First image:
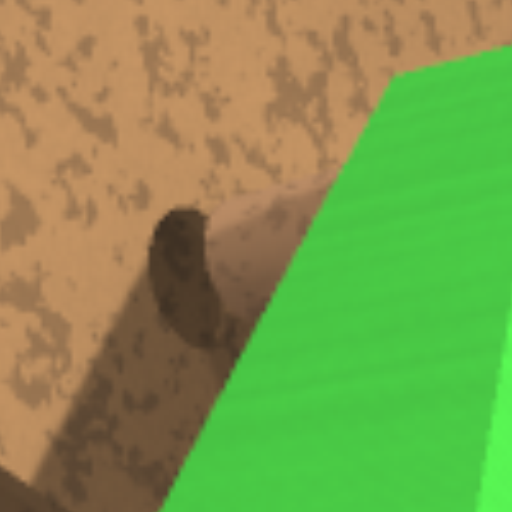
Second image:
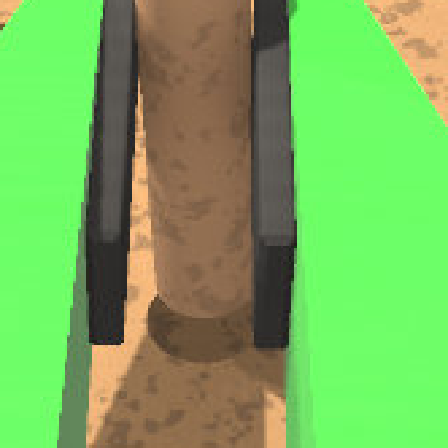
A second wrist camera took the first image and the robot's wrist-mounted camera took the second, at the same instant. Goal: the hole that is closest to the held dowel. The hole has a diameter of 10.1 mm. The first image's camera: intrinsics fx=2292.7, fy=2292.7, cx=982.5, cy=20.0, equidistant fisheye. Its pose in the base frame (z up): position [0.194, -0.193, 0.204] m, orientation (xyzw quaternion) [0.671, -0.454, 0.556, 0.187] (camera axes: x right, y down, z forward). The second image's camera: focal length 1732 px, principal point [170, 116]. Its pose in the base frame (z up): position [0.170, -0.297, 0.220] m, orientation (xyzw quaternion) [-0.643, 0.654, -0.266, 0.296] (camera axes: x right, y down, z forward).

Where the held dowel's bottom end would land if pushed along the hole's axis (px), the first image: [200, 271]
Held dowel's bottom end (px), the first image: [245, 259]
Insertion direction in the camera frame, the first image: [-0.92, 0.25, 0.31]
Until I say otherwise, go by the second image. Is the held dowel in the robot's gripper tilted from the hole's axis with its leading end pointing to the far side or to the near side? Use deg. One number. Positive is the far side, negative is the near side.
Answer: 0
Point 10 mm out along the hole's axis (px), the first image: [308, 248]
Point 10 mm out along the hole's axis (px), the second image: [200, 239]
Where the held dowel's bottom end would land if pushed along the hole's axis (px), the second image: [206, 311]
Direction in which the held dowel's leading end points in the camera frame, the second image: [0.04, 0.73, 0.68]
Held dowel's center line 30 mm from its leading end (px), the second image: [192, 10]
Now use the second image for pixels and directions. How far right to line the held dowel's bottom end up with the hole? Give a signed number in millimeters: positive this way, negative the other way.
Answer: -0.3
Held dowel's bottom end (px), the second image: [205, 280]
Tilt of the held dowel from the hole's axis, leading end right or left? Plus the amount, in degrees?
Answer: 0°
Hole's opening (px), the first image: [196, 278]
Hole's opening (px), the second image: [204, 317]
